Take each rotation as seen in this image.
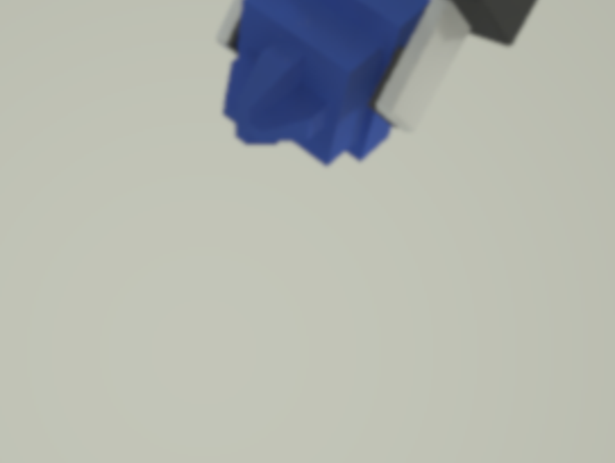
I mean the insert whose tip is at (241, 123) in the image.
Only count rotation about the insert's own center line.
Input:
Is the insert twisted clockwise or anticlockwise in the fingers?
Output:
Clockwise
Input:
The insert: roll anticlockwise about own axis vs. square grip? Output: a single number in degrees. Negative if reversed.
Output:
-15
